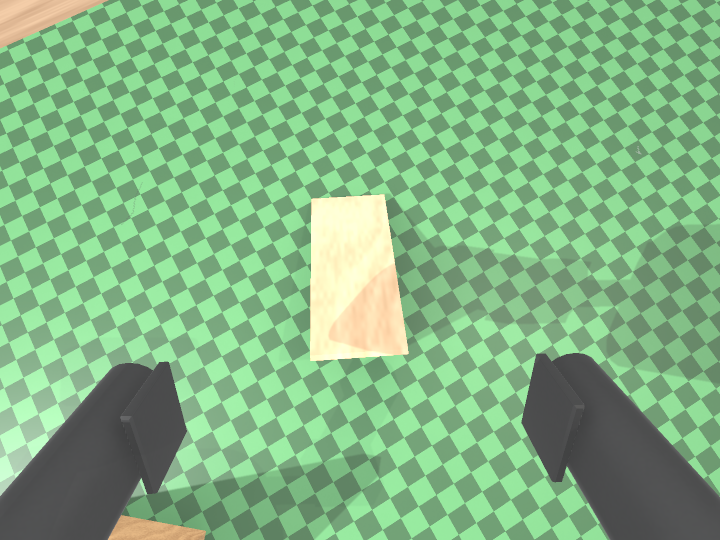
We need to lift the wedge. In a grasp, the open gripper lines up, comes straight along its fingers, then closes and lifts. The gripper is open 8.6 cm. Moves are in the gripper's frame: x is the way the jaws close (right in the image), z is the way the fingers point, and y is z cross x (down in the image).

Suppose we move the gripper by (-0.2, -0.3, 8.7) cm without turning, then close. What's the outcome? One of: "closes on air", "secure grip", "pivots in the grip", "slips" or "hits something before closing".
secure grip

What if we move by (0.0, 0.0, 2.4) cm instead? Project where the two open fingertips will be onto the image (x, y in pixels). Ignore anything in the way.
(211, 340) and (494, 334)

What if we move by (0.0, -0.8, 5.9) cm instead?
(237, 267) and (466, 263)

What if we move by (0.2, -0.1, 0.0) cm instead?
(188, 394) and (537, 386)

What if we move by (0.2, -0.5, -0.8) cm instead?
(169, 403) and (553, 394)

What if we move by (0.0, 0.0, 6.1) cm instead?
(242, 285) and (462, 281)

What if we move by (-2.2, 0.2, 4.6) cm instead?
(167, 310) and (411, 305)

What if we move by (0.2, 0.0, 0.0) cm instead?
(187, 397) and (535, 388)
